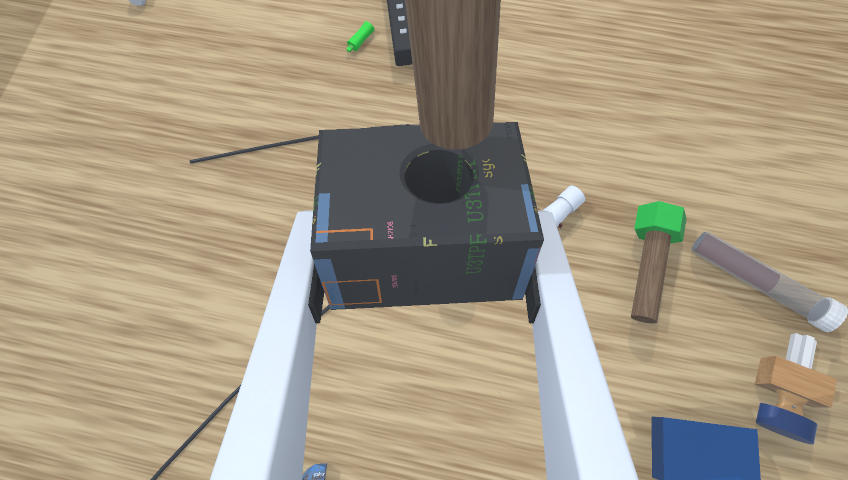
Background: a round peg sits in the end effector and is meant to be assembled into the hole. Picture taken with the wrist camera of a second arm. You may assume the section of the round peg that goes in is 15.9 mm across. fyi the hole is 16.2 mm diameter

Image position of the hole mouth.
[439, 172]
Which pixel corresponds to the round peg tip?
[456, 120]
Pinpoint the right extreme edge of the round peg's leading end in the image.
[493, 120]
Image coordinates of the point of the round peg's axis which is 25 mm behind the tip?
[453, 20]
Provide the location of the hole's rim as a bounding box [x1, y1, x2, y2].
[404, 146, 474, 199]
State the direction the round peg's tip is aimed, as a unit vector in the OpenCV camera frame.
[0.07, 0.50, 0.87]
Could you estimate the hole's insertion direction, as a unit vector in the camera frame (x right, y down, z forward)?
[0.00, 0.55, 0.84]
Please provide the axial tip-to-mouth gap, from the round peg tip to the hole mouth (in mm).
12.2 mm
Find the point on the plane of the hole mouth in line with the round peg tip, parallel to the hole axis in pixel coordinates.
[453, 159]
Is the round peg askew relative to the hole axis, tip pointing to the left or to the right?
right
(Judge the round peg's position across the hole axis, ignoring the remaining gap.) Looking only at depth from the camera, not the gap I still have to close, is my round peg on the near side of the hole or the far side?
It's on the far side.
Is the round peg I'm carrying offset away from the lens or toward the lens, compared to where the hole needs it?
It's offset away from the lens.
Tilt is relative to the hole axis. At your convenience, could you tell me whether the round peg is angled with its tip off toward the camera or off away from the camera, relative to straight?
Away
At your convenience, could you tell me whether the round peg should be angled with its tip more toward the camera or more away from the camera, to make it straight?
Toward
